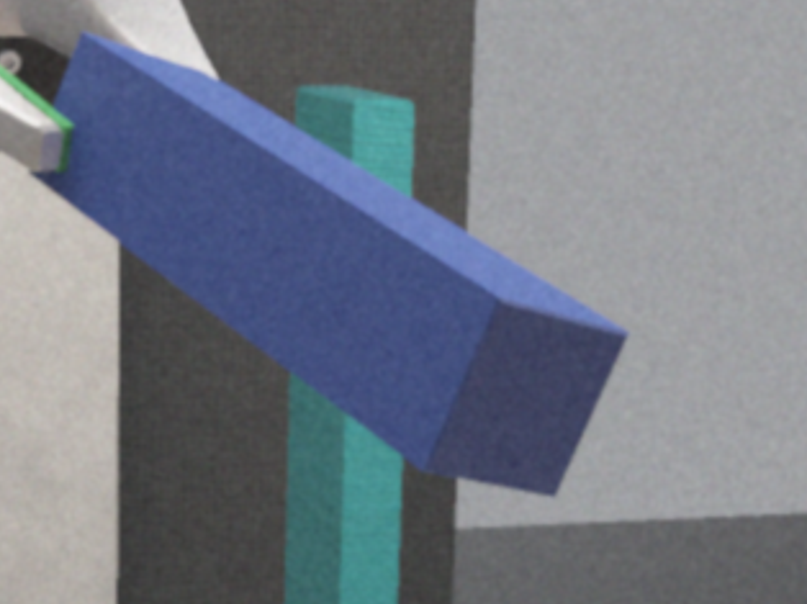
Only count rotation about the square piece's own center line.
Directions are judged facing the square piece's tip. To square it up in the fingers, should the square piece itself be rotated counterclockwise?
yes
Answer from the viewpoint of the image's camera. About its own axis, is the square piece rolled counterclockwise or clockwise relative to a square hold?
clockwise
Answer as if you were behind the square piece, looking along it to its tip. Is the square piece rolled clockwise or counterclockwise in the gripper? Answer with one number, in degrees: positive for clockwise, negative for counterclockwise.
-16
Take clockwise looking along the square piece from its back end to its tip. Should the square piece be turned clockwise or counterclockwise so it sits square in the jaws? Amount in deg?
16° clockwise
